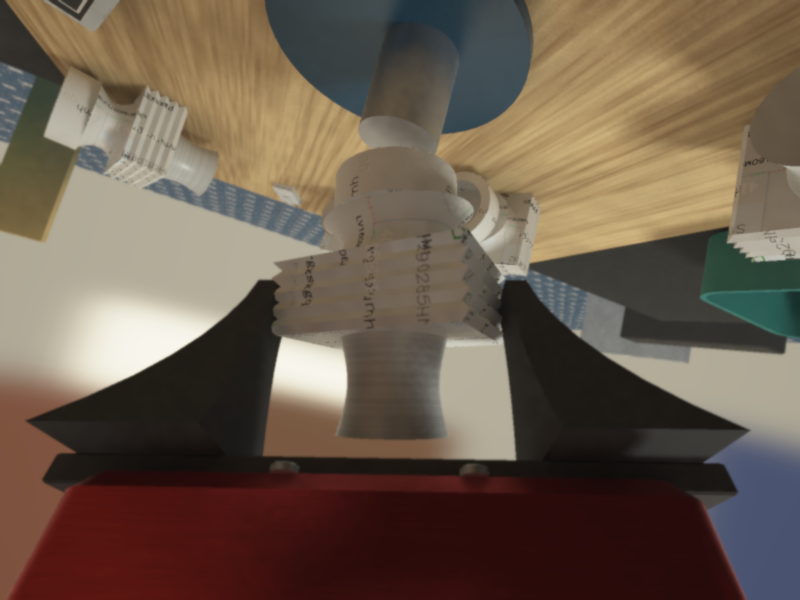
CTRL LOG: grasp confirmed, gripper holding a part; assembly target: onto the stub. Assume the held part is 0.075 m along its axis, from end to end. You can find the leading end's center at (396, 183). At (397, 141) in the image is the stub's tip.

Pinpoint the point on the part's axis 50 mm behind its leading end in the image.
(393, 340)
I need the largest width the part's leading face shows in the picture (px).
121 px
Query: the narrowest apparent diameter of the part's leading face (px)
65 px
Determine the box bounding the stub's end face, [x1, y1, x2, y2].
[358, 115, 437, 162]
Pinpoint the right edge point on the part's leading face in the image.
(453, 188)
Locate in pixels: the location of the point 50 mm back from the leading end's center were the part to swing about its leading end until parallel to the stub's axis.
(355, 337)
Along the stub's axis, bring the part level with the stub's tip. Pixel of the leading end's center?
(406, 143)
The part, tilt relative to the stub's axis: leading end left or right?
left
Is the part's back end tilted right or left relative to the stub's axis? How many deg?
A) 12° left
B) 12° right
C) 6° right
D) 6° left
B
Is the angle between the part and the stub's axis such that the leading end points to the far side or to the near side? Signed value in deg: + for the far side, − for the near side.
9
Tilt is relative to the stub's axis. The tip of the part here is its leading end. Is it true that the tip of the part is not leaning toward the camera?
Yes
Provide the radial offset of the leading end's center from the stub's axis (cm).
0.30 cm
